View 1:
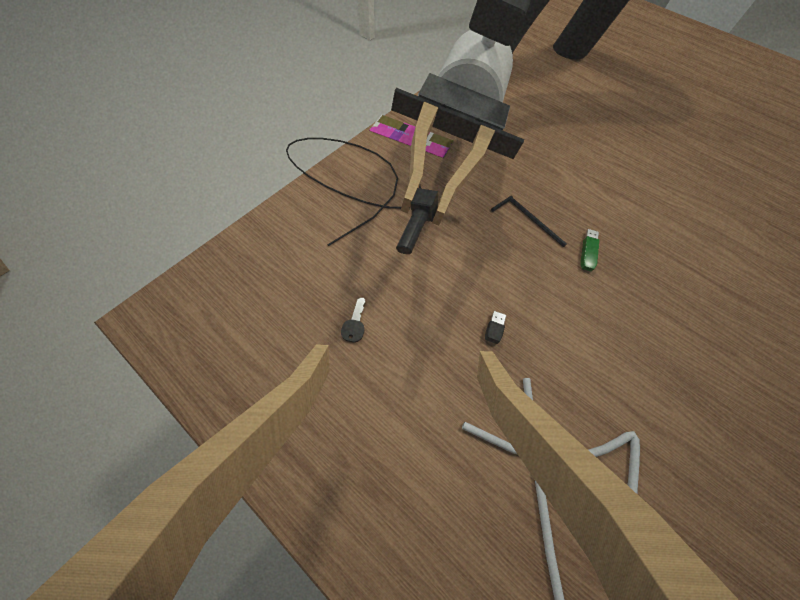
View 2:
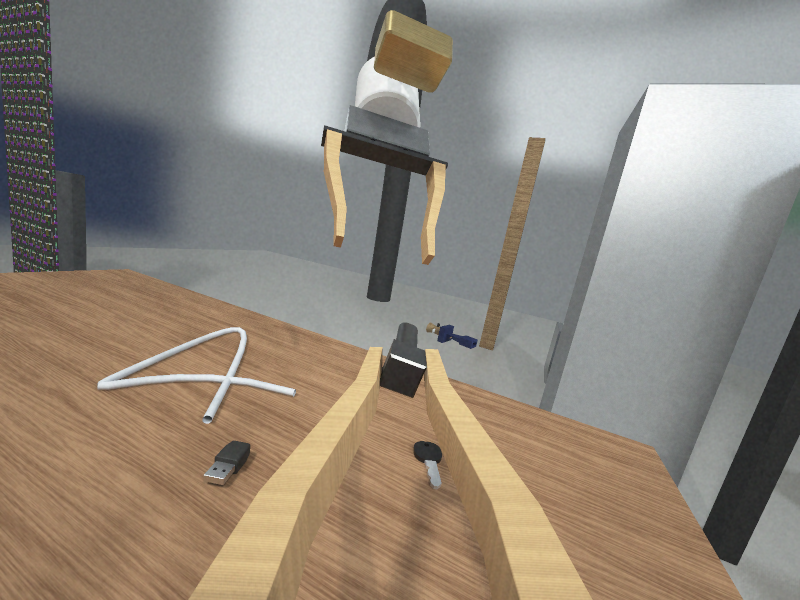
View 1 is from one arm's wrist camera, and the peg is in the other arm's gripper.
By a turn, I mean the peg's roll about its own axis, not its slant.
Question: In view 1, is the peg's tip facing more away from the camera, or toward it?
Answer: toward

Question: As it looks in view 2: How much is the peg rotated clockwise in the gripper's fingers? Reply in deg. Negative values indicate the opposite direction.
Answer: +18

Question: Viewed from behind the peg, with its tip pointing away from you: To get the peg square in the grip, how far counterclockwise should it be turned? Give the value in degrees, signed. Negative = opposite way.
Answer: +18

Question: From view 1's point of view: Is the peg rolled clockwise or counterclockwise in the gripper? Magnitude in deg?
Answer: 18° counterclockwise

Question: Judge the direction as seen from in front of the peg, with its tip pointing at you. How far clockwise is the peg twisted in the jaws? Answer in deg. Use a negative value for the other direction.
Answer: -18
